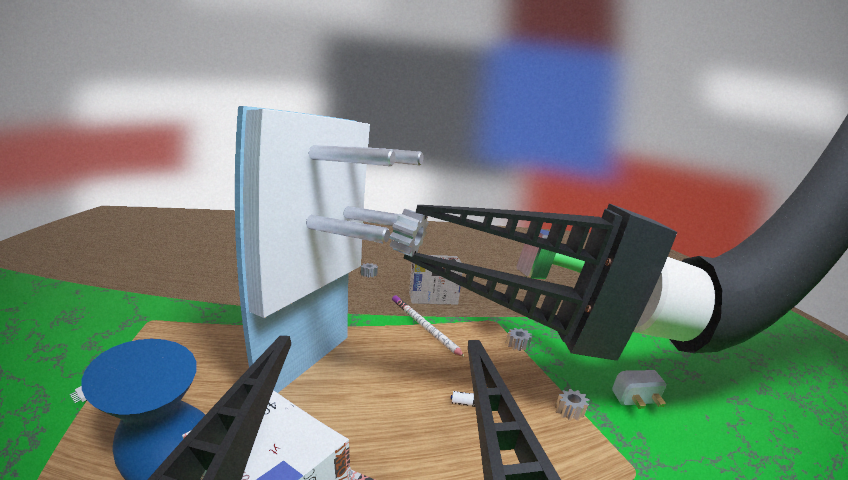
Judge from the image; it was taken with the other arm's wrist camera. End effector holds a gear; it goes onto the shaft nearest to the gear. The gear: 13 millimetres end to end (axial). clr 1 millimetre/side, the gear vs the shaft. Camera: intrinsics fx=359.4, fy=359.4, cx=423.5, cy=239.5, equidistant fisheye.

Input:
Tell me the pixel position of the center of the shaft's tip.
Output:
(387, 236)

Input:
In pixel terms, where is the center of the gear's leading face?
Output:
(399, 228)

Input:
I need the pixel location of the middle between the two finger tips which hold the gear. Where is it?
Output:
(410, 231)

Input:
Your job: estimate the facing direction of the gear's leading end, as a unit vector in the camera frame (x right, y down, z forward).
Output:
[-0.90, -0.34, 0.28]

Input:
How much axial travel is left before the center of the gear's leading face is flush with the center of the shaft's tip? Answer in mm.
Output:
6.4 mm

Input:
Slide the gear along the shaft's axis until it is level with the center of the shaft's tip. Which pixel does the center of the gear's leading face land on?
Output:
(390, 227)

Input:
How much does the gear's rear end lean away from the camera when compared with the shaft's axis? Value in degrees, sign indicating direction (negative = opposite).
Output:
2

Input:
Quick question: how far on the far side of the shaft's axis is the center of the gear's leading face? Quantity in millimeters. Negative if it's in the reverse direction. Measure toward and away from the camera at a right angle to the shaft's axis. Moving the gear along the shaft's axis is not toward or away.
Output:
2.9

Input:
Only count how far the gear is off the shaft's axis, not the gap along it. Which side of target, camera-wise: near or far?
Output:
Far.

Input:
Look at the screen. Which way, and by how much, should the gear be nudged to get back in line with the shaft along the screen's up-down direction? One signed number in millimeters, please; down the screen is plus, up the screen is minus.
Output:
+5.7 mm

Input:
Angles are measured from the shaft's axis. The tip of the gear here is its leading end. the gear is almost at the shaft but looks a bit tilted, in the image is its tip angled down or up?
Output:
its tip is angled up.

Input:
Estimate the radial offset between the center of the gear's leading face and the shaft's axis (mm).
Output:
6.4
